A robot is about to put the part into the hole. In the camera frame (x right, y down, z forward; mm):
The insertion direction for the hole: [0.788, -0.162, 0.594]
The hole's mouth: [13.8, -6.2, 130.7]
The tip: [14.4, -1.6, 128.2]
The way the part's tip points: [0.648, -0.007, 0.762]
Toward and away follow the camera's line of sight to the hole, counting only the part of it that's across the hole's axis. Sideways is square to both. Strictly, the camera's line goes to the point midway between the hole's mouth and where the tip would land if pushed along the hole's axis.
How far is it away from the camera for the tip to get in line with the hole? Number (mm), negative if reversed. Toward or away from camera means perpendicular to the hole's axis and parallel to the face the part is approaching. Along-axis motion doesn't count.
2

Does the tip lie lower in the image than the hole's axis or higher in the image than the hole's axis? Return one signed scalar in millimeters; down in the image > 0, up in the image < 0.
5

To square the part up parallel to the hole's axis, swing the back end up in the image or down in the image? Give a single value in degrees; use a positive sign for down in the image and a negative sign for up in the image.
7

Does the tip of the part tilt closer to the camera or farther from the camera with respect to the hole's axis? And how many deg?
farther, 14 deg
